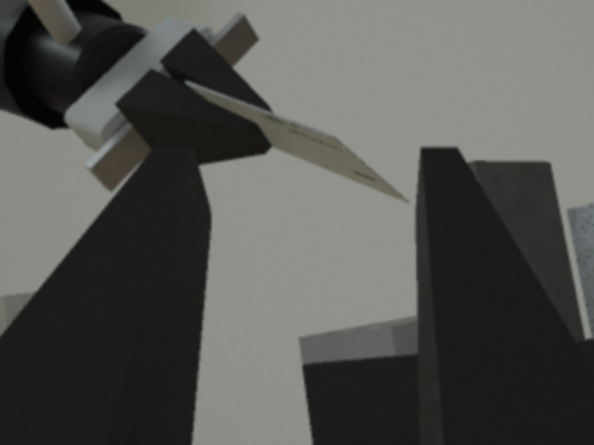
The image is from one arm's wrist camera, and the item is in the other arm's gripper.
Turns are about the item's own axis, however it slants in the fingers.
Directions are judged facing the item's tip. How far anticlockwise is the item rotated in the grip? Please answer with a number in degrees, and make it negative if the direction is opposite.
15

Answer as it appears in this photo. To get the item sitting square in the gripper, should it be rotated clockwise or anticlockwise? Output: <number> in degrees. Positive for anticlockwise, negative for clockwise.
-15

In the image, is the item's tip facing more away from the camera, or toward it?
toward

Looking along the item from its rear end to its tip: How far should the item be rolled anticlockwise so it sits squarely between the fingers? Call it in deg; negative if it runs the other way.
15

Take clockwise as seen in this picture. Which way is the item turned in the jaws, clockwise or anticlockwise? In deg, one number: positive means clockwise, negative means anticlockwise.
-15
